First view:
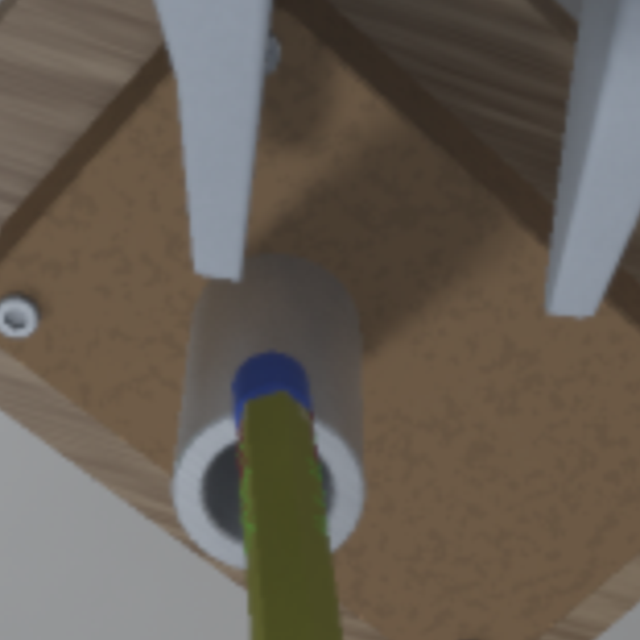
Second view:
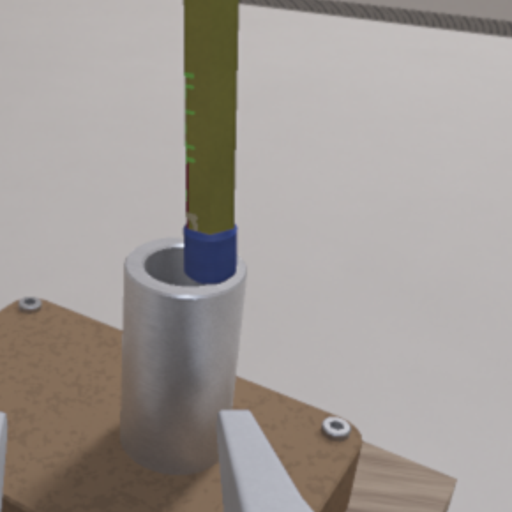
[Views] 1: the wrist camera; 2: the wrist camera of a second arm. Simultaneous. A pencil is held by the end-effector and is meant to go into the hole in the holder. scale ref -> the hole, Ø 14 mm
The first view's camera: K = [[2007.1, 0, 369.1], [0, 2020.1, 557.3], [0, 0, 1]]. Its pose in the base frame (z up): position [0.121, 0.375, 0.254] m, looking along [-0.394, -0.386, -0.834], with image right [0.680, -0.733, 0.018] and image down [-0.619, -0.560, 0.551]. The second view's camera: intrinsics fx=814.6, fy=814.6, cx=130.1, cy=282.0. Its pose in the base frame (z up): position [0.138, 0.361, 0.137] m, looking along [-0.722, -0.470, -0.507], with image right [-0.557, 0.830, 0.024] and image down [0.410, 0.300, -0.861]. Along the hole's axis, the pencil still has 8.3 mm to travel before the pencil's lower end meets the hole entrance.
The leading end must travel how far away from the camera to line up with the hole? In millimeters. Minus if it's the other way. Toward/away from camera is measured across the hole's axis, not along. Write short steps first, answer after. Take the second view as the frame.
The second view: leading end at (210, 275), hole at (185, 264)
The first view: leading end at (270, 381), hole at (268, 493)
Let g be the gap along the axis, d the offset away from the second view's camera, and s the offset to the right in the second view
s ≈ 3.9 mm
In the second view it looks -1.3 mm out along the axis: 0.87 g + 0.49 d - 0.01 s = -1.3
In the first view it looks -11.0 mm out along the axis: 0.53 g + 0.83 d - 0.17 s = -11.0
Solving: g = 8.7 mm, d = -18.0 mm
So: 18.0
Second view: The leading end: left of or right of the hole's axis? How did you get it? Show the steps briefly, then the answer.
Leading end at (210, 275), hole at (185, 264)
Gap along the axis ≈ 8.3 mm
Pushed straight in, it lands at (206, 323)
Its miss has a component of 24.6 px right
Scale that way ≈ 6.32 px/mm
Offset = 24.6 / 6.32 = 3.9 mm
So: right
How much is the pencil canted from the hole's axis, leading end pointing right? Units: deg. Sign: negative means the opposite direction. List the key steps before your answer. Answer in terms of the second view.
Leading end at (210, 275)
30 mm back along its center line: (211, 68)
If it were straight, that would be at (227, 67)
The difference has a component of 16.6 px left
At about 8.03 px/mm, that's 16.6 / 8.03 = 2.1 mm
Its rear end leans asin(2.1 / 30) = 4° that way, so its leading end points right
So: 4
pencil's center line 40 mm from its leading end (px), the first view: (293, 613)
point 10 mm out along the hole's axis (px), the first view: (266, 544)
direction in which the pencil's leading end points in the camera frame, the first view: [-0.09, -0.55, 0.83]
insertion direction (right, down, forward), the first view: [-0.02, -0.55, 0.83]
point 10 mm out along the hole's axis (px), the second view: (189, 210)
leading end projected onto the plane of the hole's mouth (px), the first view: (271, 342)
